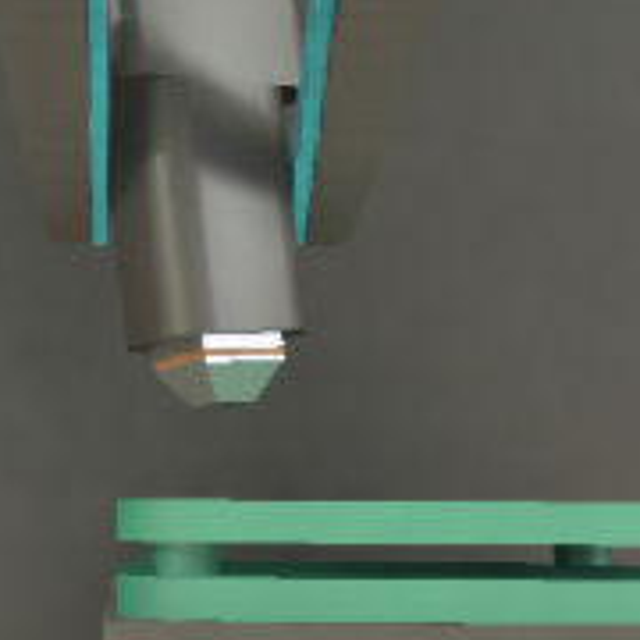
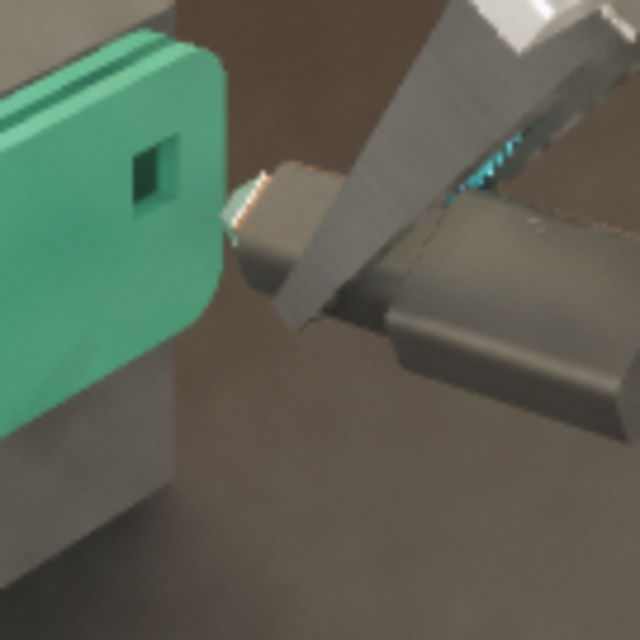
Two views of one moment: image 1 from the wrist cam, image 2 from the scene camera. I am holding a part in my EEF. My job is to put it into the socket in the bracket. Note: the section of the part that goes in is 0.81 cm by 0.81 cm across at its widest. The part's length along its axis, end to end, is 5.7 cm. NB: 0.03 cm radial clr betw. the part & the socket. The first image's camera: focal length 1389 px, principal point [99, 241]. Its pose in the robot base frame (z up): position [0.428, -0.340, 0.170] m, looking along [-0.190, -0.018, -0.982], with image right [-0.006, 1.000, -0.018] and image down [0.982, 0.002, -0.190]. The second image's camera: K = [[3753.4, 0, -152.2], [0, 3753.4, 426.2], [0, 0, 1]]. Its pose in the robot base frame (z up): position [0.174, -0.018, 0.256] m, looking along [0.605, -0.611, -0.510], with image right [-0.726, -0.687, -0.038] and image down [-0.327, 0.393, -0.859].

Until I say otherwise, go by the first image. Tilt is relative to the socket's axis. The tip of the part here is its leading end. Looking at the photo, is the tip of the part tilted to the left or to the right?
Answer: To the right.

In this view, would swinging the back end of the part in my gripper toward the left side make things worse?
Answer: Yes

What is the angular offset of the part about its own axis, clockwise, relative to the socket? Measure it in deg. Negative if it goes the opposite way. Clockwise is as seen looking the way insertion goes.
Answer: -30

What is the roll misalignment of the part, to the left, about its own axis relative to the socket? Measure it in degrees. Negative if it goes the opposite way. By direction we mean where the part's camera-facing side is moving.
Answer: -30

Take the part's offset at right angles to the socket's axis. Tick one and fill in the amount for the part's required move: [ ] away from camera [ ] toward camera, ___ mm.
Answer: Toward camera, 3.3 mm

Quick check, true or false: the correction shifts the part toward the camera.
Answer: True

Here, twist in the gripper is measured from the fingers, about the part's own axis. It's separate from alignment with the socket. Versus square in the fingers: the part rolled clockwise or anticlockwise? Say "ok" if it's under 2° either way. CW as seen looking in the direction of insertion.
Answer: anticlockwise

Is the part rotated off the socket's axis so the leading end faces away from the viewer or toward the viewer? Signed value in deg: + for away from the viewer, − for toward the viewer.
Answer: 0

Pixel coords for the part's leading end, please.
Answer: [223, 404]

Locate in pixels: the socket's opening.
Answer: [276, 502]

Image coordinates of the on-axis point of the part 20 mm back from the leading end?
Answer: [198, 183]

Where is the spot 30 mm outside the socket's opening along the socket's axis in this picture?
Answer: [270, 153]

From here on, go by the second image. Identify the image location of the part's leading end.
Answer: [231, 212]

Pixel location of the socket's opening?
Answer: [155, 177]

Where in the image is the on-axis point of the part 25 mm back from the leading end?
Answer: [415, 271]

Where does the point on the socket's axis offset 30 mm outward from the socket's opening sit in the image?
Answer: [359, 252]

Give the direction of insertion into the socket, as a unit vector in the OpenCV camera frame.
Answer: [-0.73, -0.33, 0.61]

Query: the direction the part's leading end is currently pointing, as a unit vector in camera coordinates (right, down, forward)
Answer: [-0.79, -0.30, 0.53]

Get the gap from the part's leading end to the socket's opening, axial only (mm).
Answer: 8.3

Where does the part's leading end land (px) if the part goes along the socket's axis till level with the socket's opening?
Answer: [176, 192]

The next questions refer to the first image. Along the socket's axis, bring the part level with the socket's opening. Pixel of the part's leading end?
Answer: [224, 502]
